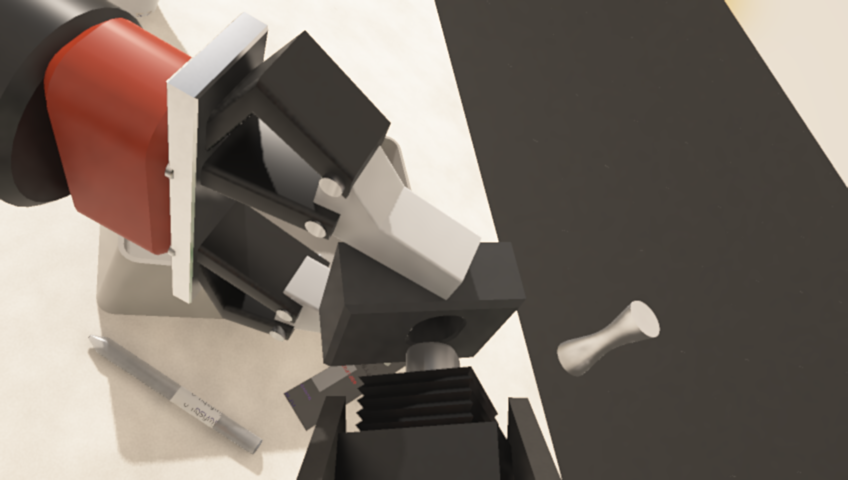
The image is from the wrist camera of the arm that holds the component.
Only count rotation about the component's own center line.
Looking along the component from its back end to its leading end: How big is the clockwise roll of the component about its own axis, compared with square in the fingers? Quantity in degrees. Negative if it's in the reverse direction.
-16
